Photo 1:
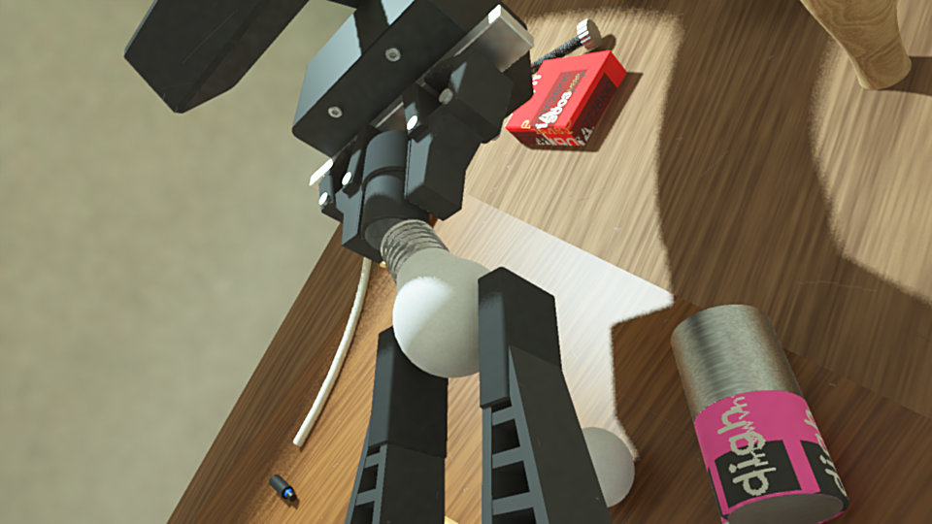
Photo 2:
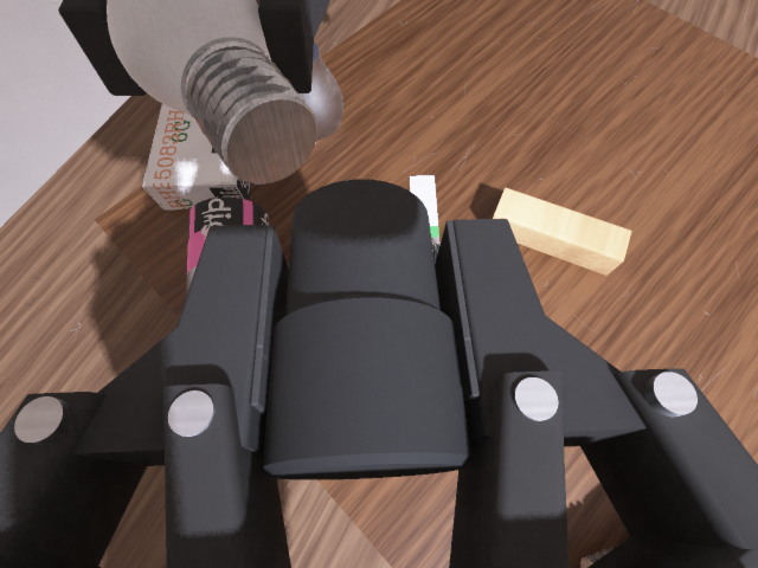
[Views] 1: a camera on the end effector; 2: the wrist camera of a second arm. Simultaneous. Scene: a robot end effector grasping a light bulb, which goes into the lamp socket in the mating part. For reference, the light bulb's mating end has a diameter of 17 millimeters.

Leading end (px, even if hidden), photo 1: [408, 244]
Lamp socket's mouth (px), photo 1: [394, 236]
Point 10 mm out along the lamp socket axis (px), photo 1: [392, 263]
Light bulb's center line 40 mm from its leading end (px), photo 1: [460, 329]
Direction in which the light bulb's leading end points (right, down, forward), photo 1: [-0.38, -0.51, 0.77]
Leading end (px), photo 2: [274, 144]
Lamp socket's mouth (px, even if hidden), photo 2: [360, 223]
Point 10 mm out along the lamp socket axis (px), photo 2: [359, 175]
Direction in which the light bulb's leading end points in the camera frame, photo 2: [0.55, 0.73, -0.41]
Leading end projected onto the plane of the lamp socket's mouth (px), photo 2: [268, 206]
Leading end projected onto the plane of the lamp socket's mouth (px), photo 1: [410, 210]
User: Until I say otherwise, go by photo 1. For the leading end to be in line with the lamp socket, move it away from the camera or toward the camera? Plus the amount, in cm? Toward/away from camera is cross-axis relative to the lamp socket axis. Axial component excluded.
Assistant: Away, 1.4 cm
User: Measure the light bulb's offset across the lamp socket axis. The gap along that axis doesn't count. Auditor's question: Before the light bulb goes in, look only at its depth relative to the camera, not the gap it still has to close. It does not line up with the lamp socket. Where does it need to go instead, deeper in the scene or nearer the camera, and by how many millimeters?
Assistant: Deeper in the scene, 14 mm
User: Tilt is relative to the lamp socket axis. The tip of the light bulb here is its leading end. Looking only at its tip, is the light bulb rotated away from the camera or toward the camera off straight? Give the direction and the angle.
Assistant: Away from the camera, 25°
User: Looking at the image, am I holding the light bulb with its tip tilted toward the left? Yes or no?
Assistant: Yes
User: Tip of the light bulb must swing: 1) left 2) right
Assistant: 2
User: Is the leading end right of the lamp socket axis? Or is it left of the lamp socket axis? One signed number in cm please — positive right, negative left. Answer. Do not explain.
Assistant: 0.4
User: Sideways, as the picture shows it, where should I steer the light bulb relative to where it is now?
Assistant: Further left
